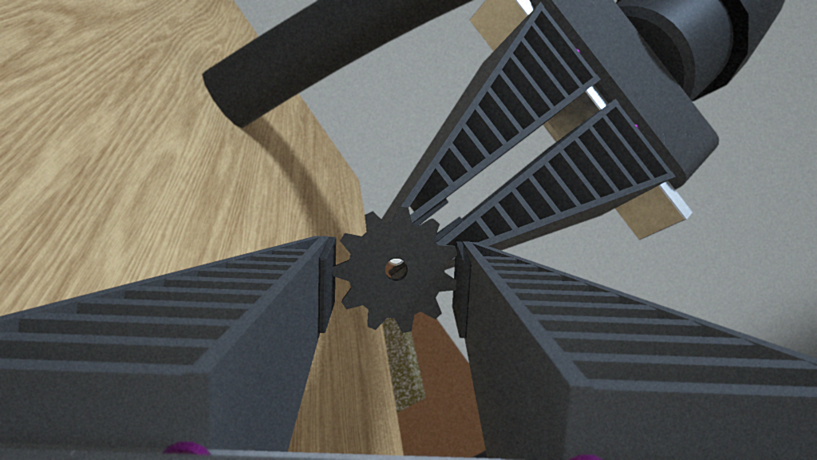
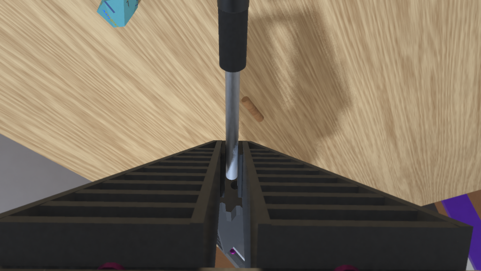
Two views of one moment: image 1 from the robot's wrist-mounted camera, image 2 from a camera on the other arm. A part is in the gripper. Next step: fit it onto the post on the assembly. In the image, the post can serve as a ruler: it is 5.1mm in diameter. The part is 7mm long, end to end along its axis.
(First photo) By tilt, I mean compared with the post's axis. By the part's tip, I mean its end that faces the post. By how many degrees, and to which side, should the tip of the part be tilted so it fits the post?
2.4° to the right
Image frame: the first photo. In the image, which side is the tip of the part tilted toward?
Left
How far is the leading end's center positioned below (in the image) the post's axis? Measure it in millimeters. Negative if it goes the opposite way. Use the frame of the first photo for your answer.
2.8
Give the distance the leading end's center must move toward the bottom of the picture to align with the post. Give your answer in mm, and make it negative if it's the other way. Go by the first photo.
-2.8
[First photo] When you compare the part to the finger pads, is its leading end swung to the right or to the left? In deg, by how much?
2.4° left
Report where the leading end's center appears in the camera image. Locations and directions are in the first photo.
(395, 268)
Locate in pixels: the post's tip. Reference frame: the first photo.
(395, 255)
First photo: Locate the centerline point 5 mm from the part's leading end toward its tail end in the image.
(396, 269)
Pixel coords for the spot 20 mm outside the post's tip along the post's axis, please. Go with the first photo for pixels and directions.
(395, 258)
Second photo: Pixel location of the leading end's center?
(236, 185)
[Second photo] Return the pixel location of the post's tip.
(231, 176)
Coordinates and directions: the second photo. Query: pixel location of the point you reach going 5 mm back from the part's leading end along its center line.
(236, 191)
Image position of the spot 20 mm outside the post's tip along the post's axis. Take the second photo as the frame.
(231, 202)
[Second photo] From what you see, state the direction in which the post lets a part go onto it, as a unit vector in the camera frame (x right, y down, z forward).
[0.02, -0.71, -0.71]
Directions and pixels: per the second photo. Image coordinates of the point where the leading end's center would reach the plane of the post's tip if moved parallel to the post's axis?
(236, 172)
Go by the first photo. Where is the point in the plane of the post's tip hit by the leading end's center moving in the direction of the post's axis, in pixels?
(395, 266)
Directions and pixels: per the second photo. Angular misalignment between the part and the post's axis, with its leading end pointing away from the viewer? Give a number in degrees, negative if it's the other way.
1.4
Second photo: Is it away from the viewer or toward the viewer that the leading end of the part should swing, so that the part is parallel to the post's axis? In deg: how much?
1.4° toward
